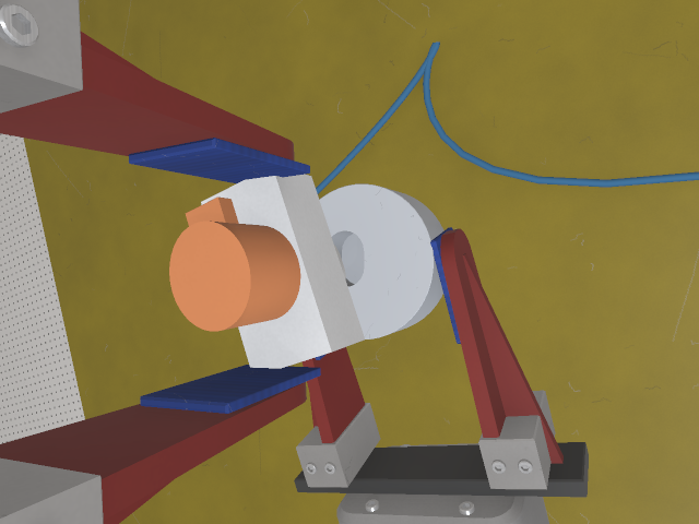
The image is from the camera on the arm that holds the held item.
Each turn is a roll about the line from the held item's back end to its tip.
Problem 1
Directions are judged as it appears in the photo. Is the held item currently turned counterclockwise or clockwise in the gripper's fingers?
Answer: Counterclockwise
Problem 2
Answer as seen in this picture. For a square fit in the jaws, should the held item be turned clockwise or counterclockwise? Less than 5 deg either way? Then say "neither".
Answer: Clockwise
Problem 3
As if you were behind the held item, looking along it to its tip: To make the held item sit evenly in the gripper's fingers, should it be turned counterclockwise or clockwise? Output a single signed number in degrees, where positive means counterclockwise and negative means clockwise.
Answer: -16.6
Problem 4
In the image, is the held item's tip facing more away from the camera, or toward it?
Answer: Away
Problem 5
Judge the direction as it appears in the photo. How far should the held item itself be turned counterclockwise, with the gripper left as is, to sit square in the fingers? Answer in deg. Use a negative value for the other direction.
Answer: -16.6
